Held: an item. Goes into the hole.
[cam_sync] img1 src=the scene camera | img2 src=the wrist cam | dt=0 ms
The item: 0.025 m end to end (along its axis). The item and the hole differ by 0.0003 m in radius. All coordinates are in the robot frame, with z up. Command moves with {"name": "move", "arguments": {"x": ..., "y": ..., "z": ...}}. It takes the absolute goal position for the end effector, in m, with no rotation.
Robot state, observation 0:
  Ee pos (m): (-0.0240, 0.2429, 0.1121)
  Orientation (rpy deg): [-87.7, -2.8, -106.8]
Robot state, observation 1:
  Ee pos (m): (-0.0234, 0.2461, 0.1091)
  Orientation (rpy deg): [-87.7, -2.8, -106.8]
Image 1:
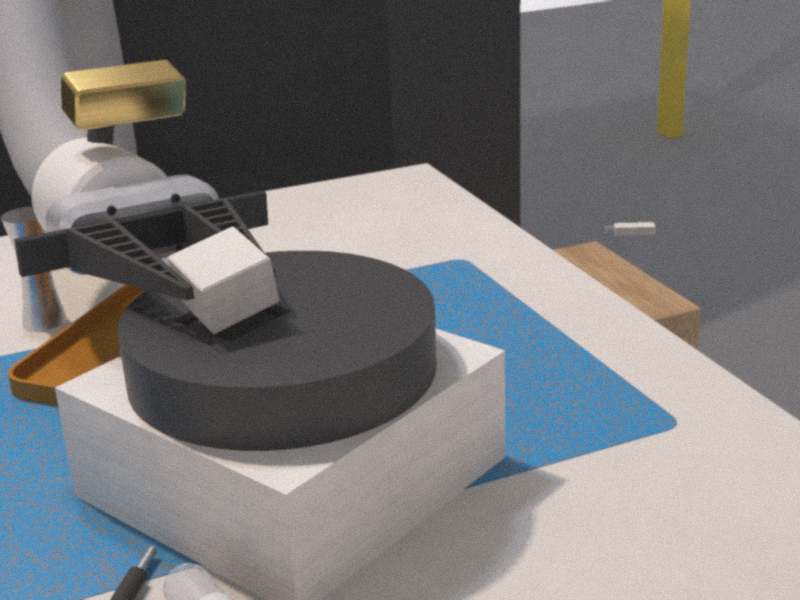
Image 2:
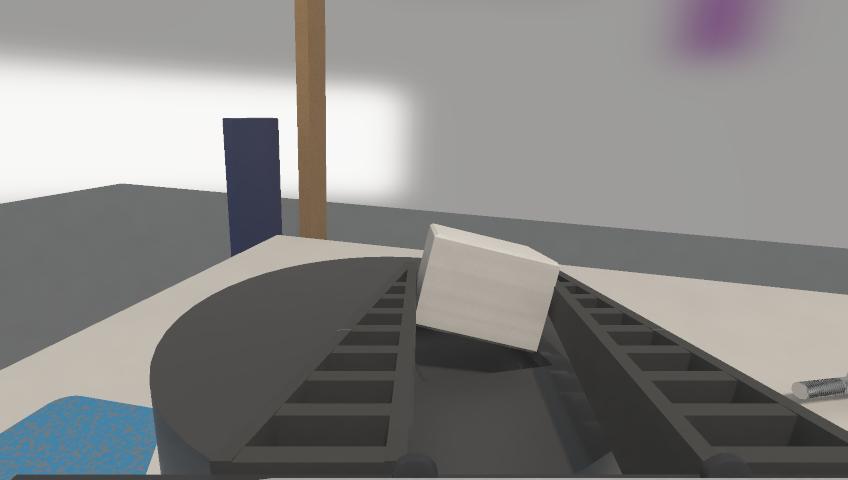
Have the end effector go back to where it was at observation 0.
{"name": "move", "arguments": {"x": -0.0240, "y": 0.2429, "z": 0.1121}}

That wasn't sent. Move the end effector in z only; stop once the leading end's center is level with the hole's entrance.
{"name": "move", "arguments": {"x": -0.0234, "y": 0.2461, "z": 0.1025}}

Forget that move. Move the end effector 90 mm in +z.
{"name": "move", "arguments": {"x": -0.0234, "y": 0.2461, "z": 0.1991}}
